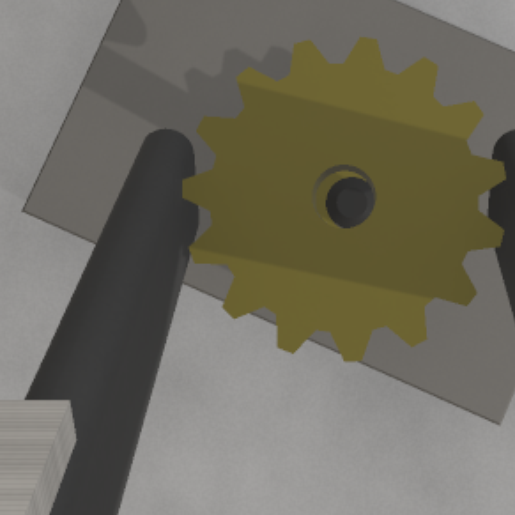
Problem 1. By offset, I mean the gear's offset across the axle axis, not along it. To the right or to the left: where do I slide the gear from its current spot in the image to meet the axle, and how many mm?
To the right, 1 mm
